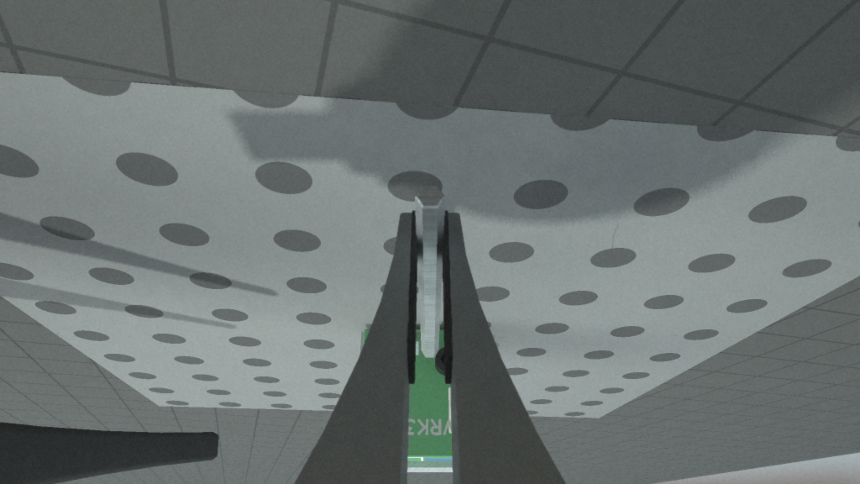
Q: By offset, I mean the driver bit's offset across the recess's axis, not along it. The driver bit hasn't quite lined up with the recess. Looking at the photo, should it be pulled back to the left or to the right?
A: It should be pulled back to the right.
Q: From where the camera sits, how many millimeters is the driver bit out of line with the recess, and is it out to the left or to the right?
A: 5.9 mm, to the left
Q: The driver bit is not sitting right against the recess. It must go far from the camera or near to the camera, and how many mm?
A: Far from the camera, by 10.7 mm.
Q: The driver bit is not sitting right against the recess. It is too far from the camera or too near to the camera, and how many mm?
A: Too near to the camera, by 10.7 mm.
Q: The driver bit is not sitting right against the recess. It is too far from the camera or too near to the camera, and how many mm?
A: Too near to the camera, by 10.7 mm.
